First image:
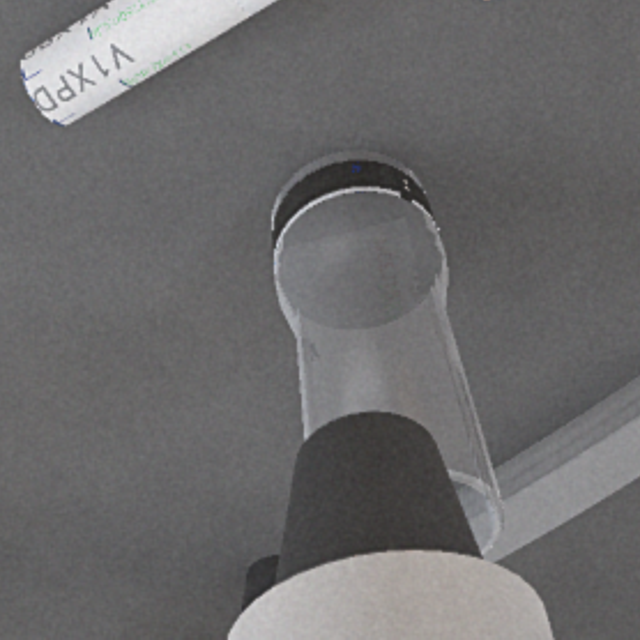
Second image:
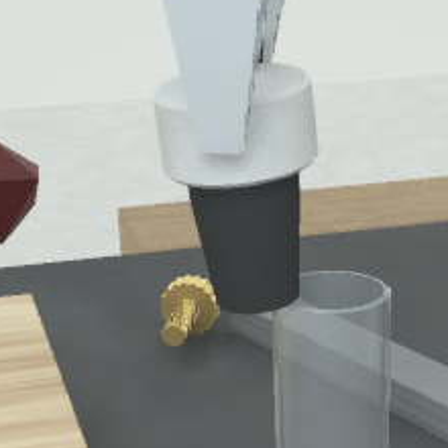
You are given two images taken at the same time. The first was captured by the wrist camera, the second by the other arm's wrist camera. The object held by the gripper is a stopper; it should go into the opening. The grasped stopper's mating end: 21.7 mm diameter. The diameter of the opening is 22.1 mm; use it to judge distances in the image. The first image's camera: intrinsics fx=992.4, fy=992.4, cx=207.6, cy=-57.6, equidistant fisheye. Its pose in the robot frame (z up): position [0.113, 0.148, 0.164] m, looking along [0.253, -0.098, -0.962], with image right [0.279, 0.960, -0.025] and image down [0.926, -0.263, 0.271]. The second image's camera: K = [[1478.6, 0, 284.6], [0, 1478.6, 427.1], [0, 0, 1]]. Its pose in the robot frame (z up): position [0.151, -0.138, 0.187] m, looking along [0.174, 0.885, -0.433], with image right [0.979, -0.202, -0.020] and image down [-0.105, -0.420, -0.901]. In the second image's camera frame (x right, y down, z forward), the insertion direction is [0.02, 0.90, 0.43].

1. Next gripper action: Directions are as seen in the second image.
Swing the stopper's rear end 5 degrees to the right, pivoting on its leading end. Move the stopper 15 mm to the right and 6 mm further from the camera. Then push it straight in.
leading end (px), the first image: [367, 466]
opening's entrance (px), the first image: [409, 535]
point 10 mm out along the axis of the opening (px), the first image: [420, 594]
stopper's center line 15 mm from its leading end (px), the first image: [377, 555]
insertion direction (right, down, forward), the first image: [0.02, -0.27, 0.96]
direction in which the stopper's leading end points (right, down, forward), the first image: [0.06, -0.19, 0.98]
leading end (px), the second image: [257, 297]
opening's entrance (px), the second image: [331, 290]
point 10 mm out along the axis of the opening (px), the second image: [330, 244]
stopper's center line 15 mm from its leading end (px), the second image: [249, 227]
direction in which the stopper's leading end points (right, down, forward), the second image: [0.10, 0.88, 0.46]
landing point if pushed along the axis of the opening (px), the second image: [257, 301]
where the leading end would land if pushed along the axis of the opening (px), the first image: [366, 460]
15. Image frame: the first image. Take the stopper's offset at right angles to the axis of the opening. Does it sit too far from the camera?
No.
